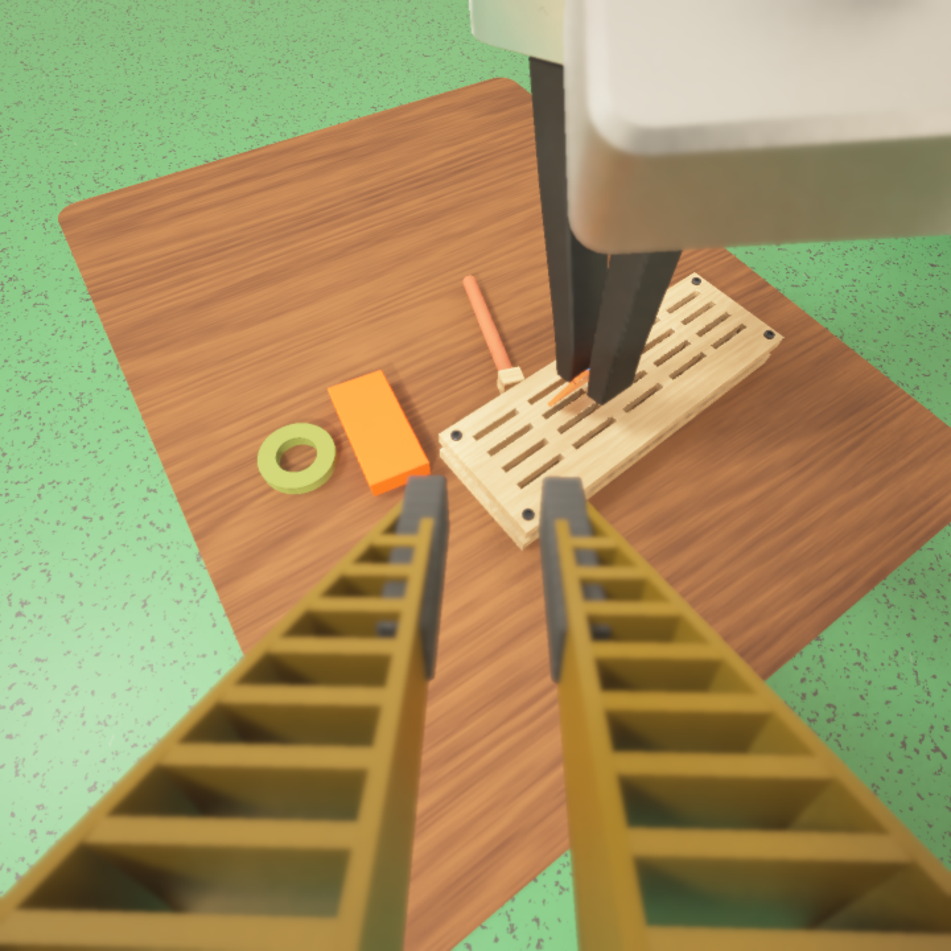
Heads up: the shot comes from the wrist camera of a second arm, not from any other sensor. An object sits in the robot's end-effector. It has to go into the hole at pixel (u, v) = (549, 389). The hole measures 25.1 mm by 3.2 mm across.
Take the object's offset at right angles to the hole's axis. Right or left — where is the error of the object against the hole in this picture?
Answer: Right
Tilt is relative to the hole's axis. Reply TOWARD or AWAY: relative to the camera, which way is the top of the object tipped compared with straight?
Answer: TOWARD
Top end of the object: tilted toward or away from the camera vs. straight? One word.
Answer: toward
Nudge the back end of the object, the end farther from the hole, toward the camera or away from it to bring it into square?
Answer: Away from it
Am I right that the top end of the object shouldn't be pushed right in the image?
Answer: Yes
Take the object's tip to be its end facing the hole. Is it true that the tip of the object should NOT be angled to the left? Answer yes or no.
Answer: yes
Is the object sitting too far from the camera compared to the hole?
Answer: No
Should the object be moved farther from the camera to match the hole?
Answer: Yes
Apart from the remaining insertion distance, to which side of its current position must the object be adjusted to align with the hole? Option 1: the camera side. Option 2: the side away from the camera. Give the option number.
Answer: 2
